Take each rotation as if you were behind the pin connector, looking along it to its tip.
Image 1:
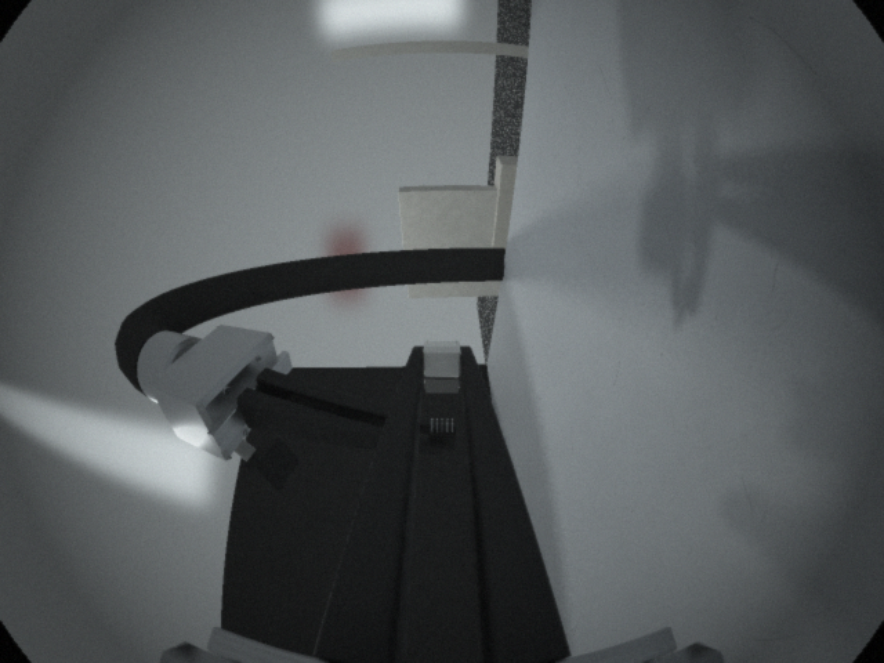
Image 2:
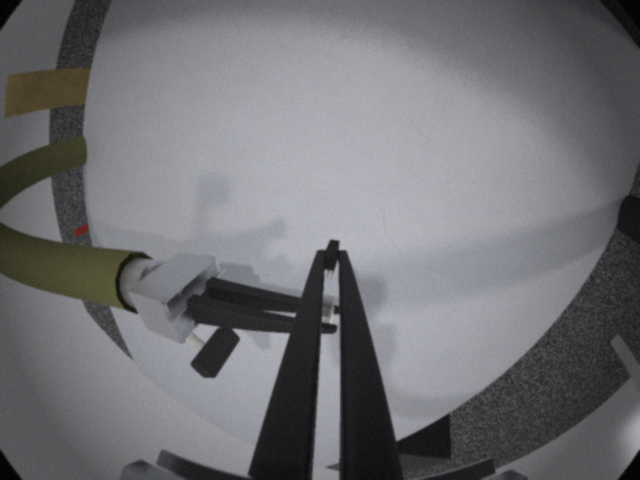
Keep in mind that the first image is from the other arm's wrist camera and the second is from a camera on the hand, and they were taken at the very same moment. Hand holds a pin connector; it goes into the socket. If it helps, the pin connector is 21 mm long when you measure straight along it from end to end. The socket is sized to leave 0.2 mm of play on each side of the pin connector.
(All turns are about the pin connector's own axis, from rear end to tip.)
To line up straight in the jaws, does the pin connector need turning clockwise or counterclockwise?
Counterclockwise
